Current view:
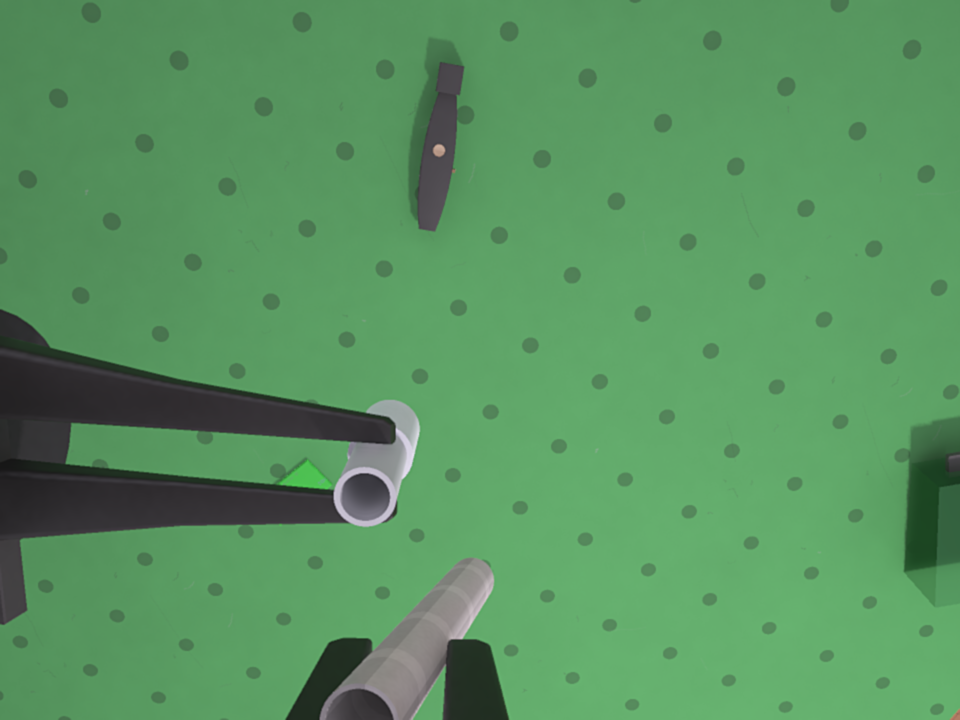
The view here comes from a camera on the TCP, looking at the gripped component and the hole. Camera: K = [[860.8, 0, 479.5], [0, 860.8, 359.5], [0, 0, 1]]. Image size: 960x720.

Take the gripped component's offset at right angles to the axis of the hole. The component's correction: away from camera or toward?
Toward the camera.
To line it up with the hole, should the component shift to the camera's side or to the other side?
the camera's side
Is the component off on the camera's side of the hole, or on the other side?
the other side
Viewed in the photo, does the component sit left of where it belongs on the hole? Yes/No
No
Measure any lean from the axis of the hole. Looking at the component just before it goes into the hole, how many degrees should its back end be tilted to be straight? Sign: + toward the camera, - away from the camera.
-12.3°
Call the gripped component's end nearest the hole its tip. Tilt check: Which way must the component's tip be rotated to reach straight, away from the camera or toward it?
The tip must be rotated 12.3° toward the camera.
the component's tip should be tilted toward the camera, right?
yes
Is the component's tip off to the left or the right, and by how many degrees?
The right, 10.9°
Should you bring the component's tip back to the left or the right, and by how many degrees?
The left, 10.9°
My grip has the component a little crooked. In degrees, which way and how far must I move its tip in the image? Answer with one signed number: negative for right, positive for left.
10.9°
